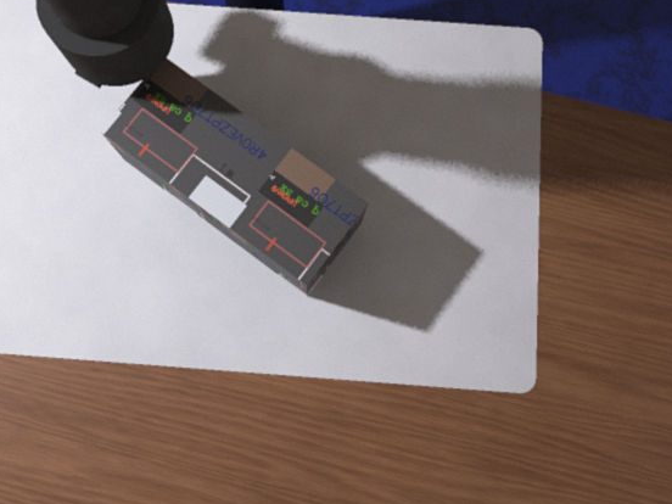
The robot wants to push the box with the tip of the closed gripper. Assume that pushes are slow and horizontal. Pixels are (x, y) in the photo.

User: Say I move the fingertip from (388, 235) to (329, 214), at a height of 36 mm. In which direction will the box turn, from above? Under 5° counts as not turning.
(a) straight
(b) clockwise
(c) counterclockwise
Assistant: a
